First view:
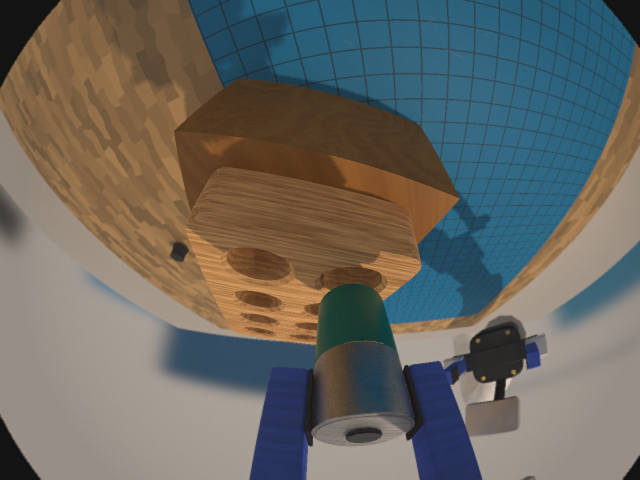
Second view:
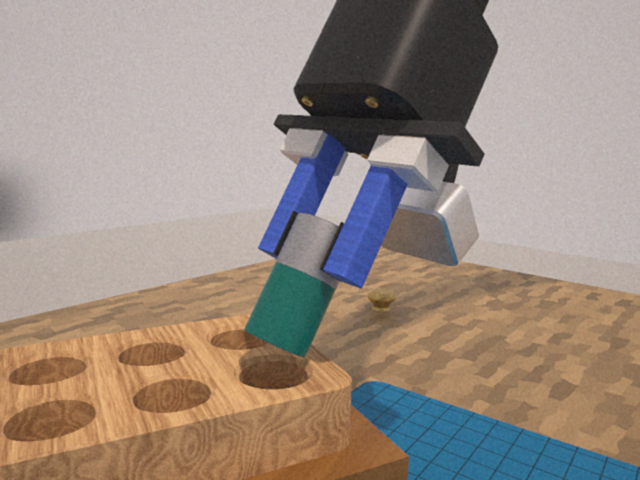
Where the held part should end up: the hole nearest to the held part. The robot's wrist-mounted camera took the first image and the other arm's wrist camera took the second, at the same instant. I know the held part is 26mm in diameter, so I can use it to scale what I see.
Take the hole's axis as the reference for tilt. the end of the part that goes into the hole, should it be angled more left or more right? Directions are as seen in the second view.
right
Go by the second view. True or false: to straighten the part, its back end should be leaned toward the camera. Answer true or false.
true
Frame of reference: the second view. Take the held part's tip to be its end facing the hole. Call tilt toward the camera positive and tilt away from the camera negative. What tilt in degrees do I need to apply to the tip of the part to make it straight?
-19°
